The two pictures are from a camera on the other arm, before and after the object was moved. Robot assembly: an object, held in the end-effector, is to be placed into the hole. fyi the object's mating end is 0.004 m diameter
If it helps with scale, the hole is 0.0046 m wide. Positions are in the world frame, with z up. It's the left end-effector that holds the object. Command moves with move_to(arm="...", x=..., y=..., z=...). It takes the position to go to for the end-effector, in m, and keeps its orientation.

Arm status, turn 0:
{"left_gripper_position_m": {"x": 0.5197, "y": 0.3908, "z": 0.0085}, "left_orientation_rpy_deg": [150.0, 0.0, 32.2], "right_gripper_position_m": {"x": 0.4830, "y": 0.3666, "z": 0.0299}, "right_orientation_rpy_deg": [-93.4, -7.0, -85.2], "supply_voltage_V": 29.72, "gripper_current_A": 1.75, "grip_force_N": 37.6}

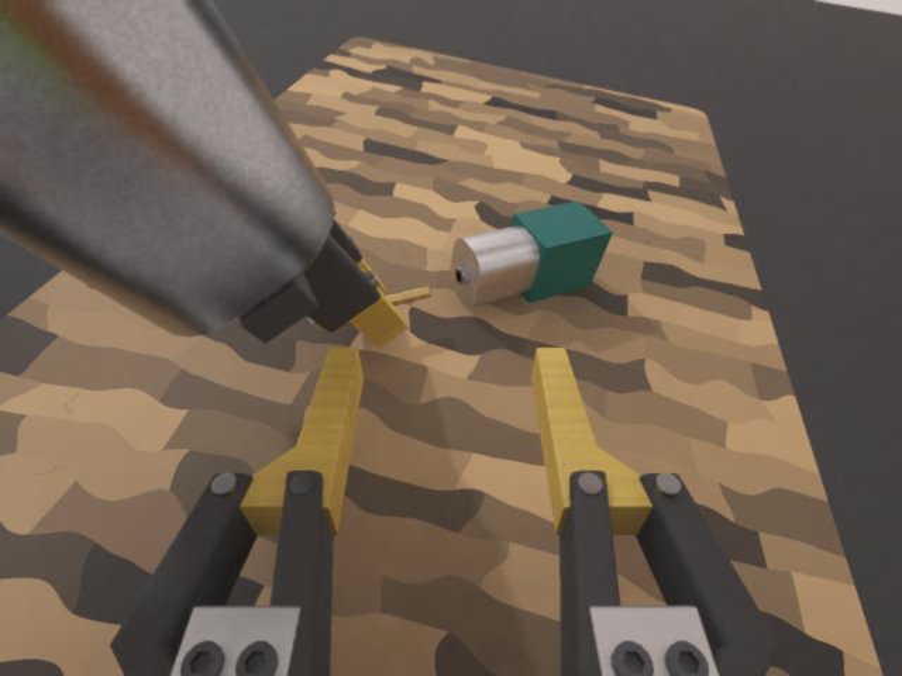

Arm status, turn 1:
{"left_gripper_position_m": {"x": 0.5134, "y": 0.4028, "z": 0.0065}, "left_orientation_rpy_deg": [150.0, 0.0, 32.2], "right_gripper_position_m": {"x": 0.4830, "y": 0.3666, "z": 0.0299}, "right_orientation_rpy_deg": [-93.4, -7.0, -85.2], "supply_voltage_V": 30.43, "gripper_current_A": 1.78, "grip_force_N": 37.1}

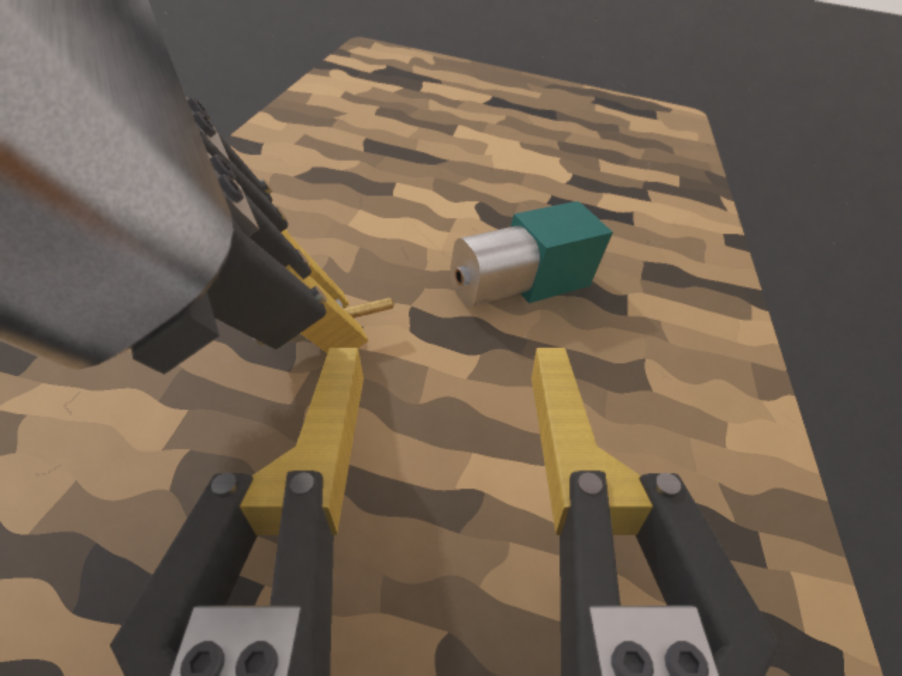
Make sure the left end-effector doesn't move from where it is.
move_to(arm="left", x=0.5134, y=0.4028, z=0.0065)
